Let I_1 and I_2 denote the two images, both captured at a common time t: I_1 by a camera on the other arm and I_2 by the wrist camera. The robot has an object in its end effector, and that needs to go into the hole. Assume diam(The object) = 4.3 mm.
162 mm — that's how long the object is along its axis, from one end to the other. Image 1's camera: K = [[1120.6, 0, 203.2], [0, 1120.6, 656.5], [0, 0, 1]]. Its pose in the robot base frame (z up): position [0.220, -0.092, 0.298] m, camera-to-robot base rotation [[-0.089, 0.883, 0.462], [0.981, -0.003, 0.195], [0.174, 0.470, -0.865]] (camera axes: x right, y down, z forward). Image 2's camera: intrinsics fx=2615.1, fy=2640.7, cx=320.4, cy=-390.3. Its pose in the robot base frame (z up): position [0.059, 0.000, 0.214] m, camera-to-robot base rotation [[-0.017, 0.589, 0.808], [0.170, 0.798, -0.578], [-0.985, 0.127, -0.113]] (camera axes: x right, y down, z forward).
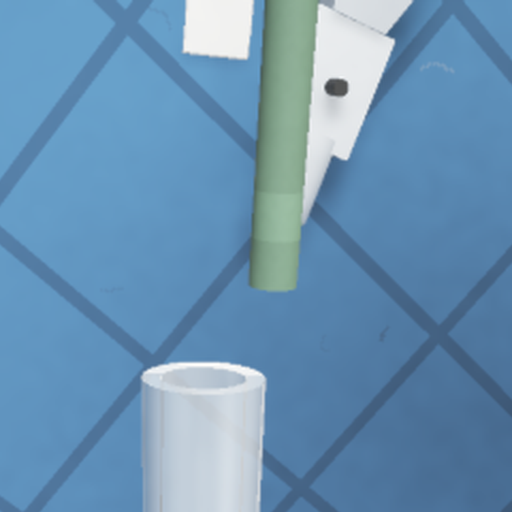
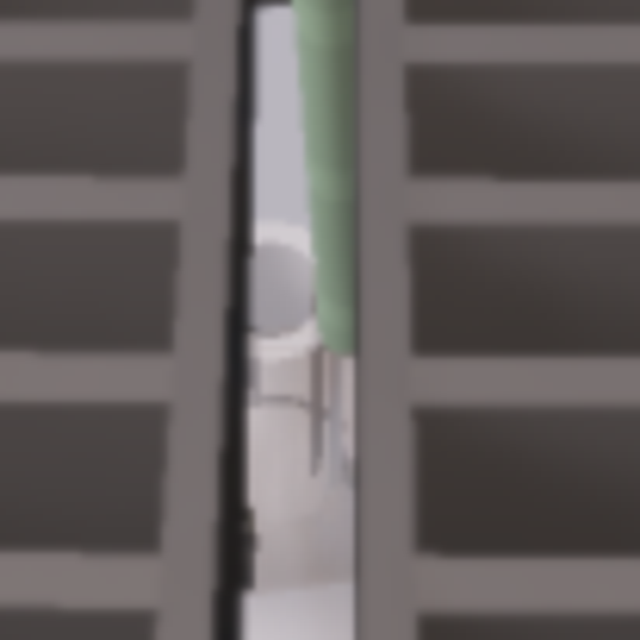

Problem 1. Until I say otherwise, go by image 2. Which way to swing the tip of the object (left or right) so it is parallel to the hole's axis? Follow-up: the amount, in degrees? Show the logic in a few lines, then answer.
Tip at [348, 325]
30 mm back along its center line: [337, 119]
If it were straight, that would be at [352, 111]
The difference has a component of 15.2 px left
At about 16.35 px/mm, that's 15.2 / 16.35 = 0.9 mm
Its tail end leans asin(0.9 / 30) = 2° that way, so its tip points right
So: 2° left
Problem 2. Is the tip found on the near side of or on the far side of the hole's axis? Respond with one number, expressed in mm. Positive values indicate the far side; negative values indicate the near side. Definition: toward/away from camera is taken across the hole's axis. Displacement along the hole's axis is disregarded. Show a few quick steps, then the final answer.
Image 2: tip at [348, 325], hole at [270, 289]
Image 1: tip at [272, 285], hole at [203, 377]
Let g be the gap along the axis, d the offset away from image 2's camera, and s the offset to the right in image 2
s ≈ 5.6 mm
In image 2 it looks -2.7 mm out along the axis: 0.43 g + 0.9 d - 0.03 s = -2.7
In image 1 it looks 8.1 mm out along the axis: 0.97 g - 0.01 d + 0.25 s = 8.1
Solving: g = 6.8 mm, d = -6.1 mm
So: -6.1
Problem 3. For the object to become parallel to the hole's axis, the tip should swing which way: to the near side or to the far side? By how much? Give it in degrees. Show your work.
Tip at [348, 325]
30 mm back along its center line: [337, 119]
If it were straight, that would be at [352, 111]
The difference has a component of 7.6 px to the near side
At about 14.69 px/mm, that's 7.6 / 14.69 = 0.5 mm
Its tail end leans asin(0.5 / 30) = 1° that way, so its tip points to the far side
So: 1° to the near side
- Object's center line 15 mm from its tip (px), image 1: [285, 97]
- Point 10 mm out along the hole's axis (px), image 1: [206, 257]
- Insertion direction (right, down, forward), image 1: [-0.02, 0.88, 0.48]
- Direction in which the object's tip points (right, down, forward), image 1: [-0.04, 0.86, 0.51]
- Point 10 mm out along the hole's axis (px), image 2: [268, 226]
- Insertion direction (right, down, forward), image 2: [0.00, 0.64, 0.77]
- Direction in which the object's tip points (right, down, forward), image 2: [0.03, 0.63, 0.78]
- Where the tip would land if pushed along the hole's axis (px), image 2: [347, 367]
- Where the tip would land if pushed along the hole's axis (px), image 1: [268, 362]
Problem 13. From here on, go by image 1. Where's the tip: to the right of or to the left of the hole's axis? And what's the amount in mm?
5.7 mm right
